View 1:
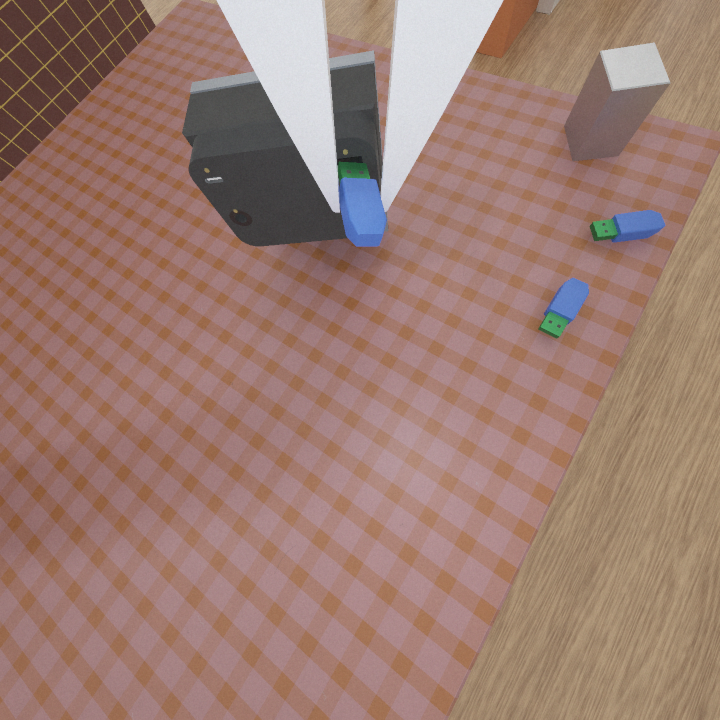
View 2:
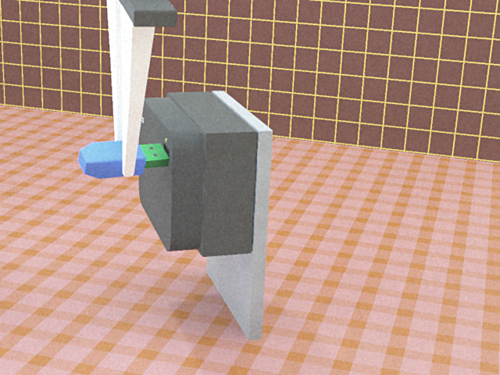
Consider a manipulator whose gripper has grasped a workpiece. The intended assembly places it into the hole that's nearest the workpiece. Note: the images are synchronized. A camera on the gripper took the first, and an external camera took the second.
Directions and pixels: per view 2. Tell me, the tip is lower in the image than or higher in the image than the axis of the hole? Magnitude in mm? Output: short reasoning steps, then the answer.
Tip at (164, 154), hole at (166, 151)
Gap along the axis ≈ 1.3 mm
Pushed straight in, it lands at (167, 154)
Its miss has a component of 2.9 px down in the image
Scale that way ≈ 2.2 px/mm
Offset = 2.9 / 2.2 = 1.3 mm
Final answer: Lower, 1.3 mm
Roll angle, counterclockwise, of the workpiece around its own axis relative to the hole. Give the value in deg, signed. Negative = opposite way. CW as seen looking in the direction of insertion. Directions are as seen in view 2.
-20
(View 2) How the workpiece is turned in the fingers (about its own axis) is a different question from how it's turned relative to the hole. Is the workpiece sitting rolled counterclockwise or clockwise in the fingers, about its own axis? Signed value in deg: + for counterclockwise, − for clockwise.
-12
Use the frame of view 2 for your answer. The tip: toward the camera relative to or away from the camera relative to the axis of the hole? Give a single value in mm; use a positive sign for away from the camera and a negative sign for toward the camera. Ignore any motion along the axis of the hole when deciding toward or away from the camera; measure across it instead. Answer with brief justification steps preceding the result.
View 2: tip at (164, 154), hole at (166, 151)
View 1: tip at (351, 167), hole at (347, 163)
Let g be the gap along the axis, d the offset away from view 2's camera, and s the offset downward in view 2
s ≈ 1.3 mm
In view 2 it looks 1.0 mm out along the axis: 0.98 g + 0.2 d = 1.0
In view 1 it looks 1.7 mm across the axis (right is positive): -0.89 d + 0.46 s = 1.7
Solving: g = 1.3 mm, d = -1.2 mm
Final answer: -1.2
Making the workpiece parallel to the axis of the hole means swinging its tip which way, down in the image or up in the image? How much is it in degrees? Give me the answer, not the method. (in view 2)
Down, 2°
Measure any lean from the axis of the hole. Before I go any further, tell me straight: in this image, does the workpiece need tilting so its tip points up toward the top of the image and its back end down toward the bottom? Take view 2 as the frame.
No
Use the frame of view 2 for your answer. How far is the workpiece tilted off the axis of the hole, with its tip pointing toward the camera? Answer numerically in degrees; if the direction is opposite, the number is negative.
-10
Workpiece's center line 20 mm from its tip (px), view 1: (360, 203)
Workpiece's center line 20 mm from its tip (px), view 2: (122, 158)
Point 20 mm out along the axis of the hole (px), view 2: (122, 153)
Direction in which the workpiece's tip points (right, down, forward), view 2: [0.88, -0.10, 0.46]
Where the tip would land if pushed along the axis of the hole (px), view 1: (351, 164)
